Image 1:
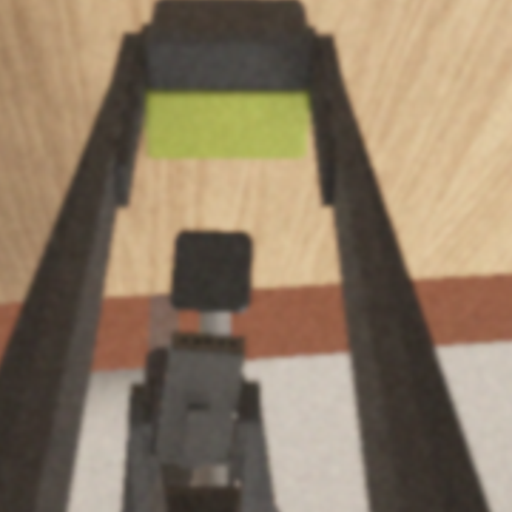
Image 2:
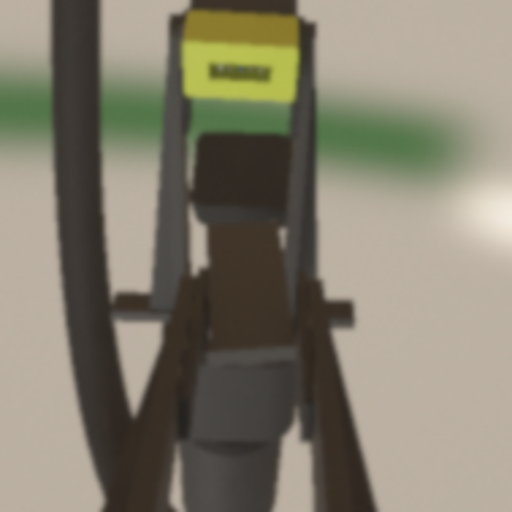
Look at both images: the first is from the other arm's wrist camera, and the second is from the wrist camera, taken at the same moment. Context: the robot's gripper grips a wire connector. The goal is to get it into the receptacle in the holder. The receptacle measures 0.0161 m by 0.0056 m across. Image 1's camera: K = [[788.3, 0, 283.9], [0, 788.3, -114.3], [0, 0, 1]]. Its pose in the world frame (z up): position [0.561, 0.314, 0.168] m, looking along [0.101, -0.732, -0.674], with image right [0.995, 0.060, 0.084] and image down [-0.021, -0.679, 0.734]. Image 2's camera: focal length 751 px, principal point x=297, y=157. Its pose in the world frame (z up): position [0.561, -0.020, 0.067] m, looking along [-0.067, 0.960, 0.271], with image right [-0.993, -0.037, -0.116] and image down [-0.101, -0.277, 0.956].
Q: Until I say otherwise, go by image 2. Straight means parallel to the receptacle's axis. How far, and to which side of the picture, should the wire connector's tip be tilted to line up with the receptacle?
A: 7° to the right

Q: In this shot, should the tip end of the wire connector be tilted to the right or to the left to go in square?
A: It should be tilted to the right.
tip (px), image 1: x=208, y=341
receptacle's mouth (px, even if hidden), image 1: x=227, y=129
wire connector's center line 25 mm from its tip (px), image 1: x=193, y=435
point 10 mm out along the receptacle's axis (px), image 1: x=226, y=174
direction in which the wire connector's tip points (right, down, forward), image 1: [0.16, -0.95, -0.25]
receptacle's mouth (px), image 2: x=240, y=72
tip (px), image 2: x=242, y=229
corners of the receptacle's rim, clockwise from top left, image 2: x=208, y=62, x=272, y=66, x=270, y=82, x=208, y=79
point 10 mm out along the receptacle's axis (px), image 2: x=238, y=99
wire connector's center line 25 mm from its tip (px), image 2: x=251, y=334
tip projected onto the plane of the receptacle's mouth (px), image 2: x=251, y=73
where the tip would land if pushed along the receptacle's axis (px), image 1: x=211, y=129
